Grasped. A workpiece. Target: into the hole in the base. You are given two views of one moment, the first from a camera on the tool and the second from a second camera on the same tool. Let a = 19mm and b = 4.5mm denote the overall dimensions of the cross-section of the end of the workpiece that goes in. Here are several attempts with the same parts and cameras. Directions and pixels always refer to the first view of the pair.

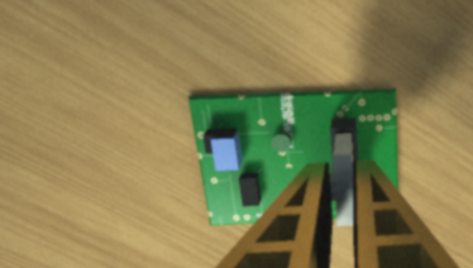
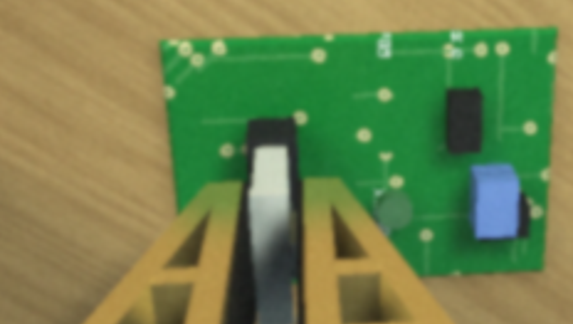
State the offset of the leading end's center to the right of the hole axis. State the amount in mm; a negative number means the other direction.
0.0

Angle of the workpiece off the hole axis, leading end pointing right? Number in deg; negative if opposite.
0

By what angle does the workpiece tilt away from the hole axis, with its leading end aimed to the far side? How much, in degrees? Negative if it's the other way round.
0
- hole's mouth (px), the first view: [345, 162]

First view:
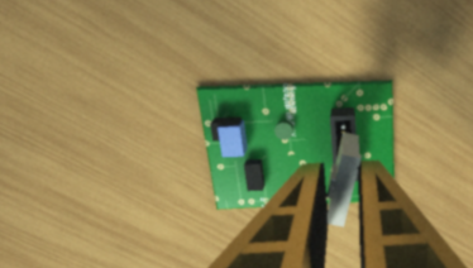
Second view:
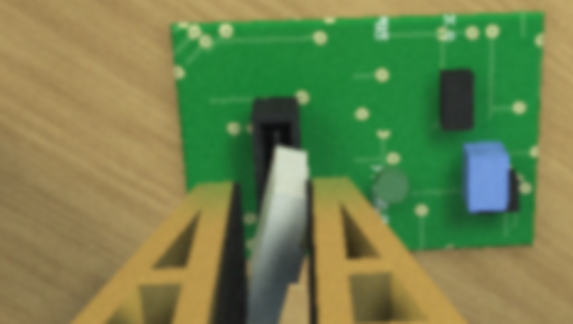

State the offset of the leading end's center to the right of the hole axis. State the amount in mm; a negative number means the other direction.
0.0

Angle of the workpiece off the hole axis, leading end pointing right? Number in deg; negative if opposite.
0

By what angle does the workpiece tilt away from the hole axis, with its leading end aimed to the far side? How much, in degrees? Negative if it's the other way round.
0
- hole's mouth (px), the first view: [344, 149]

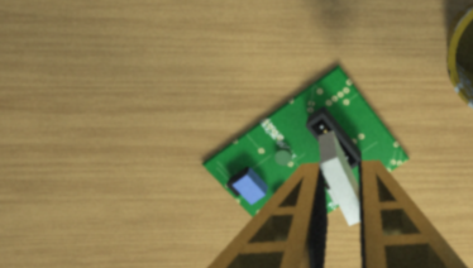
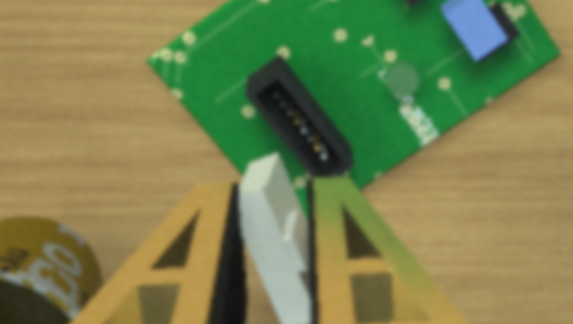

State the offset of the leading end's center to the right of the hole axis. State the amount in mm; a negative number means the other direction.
1.6

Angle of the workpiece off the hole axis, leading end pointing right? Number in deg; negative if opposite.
-6

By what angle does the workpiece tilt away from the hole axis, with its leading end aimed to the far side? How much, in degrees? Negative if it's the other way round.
-4
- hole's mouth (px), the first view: [334, 144]

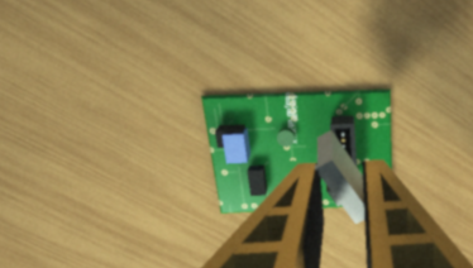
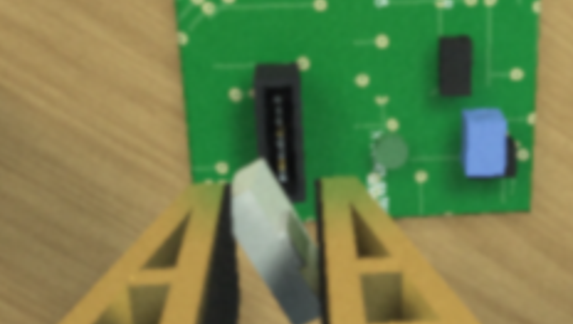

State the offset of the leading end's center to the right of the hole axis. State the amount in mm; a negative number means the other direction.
-0.7

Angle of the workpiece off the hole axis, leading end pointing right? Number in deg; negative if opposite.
-3

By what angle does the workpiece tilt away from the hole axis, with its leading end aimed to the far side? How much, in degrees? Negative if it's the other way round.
-7
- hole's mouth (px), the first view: [344, 156]
